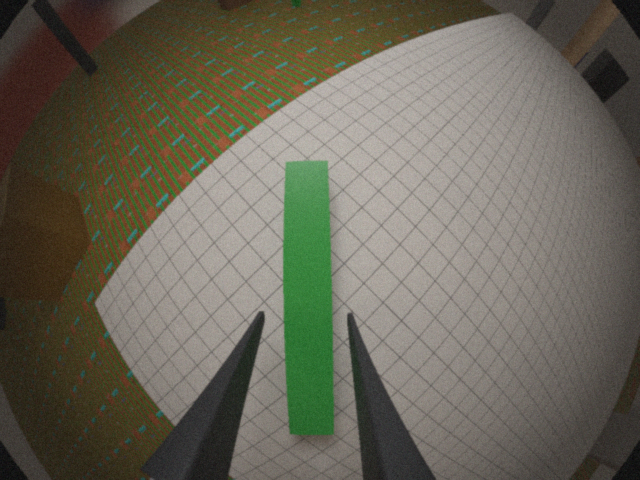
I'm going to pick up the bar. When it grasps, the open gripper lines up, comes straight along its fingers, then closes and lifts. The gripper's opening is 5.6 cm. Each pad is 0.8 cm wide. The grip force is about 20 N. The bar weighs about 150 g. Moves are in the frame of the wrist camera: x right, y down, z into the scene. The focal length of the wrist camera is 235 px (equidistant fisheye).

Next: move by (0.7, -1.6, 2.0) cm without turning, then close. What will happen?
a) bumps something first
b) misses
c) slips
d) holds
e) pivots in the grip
d

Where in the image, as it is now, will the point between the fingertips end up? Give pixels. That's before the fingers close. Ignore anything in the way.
(316, 287)

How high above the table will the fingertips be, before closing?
0.8 cm

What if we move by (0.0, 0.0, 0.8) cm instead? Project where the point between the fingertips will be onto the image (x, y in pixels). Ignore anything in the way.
(306, 313)
